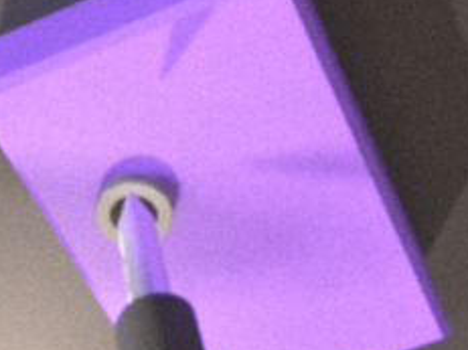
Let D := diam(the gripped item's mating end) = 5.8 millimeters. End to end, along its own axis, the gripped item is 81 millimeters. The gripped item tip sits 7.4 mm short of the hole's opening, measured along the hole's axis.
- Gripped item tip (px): (130, 193)
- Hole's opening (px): (133, 215)
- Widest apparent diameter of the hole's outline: 49 px
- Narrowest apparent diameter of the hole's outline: 40 px
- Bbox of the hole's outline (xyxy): [109, 195, 158, 235]
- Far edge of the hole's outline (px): (131, 235)
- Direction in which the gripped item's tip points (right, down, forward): [-0.19, -0.35, 0.92]
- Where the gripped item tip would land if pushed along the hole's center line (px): (134, 168)
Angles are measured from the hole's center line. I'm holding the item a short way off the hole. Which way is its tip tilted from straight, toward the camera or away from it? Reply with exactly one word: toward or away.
away
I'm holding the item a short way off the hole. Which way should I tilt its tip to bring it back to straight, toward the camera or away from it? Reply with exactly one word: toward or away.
toward
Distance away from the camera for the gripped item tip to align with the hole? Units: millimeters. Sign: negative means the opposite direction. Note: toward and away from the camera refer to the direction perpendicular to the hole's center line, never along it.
10
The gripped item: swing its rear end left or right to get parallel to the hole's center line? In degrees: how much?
Left, 10°
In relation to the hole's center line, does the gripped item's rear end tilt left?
No
